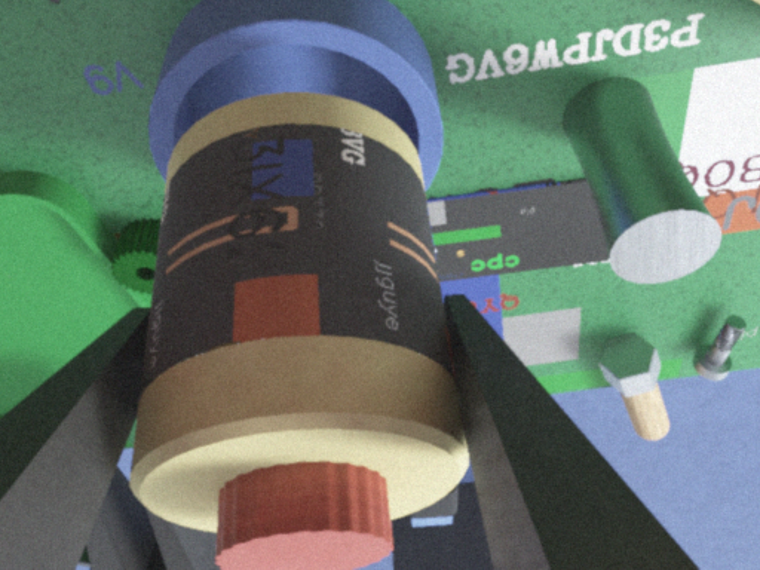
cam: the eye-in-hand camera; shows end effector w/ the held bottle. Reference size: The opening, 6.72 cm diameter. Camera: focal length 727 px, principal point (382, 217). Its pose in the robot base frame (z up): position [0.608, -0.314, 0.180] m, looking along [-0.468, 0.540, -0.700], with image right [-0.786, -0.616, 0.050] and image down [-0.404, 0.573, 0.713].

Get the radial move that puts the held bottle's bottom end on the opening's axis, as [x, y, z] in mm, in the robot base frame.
[0.1, -0.2, 0.0]

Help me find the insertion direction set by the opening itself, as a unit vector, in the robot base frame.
[0.00, 0.00, -1.00]

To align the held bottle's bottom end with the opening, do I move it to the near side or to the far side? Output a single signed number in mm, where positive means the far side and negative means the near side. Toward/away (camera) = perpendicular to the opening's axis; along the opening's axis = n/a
0

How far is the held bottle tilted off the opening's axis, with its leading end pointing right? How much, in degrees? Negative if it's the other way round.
-3

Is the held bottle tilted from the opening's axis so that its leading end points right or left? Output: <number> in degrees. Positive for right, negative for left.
-3

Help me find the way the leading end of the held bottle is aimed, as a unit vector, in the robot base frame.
[0.10, -0.06, -0.99]

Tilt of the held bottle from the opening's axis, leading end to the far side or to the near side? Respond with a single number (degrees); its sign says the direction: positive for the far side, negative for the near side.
-6

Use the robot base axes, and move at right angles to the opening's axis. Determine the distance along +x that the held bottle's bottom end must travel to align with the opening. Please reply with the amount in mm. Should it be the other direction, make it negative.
0

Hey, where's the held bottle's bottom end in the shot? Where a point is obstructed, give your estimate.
(296, 180)

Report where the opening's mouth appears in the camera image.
(298, 150)

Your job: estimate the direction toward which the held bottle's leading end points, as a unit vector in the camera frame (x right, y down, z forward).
[-0.09, -0.79, 0.61]

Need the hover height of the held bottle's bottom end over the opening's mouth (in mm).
12 mm

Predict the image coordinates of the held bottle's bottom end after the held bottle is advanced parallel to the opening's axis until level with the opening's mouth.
(298, 151)

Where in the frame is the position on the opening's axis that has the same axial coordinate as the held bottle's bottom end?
(297, 179)

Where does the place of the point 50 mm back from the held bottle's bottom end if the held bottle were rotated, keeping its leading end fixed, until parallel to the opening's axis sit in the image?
(289, 336)
